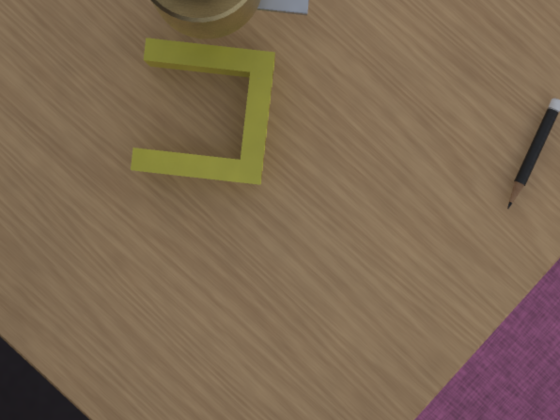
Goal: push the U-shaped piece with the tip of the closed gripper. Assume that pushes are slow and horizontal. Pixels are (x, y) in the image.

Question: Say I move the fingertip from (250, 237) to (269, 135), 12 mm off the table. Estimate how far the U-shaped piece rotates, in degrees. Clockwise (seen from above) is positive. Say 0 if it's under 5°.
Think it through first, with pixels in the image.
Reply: In the image, it goes mostly up.
The center of mass is at (217, 114).
The push's line passes right of the center of mass.
Pushing up, right of the center of mass, turns it counterclockwise.
Answer: -19
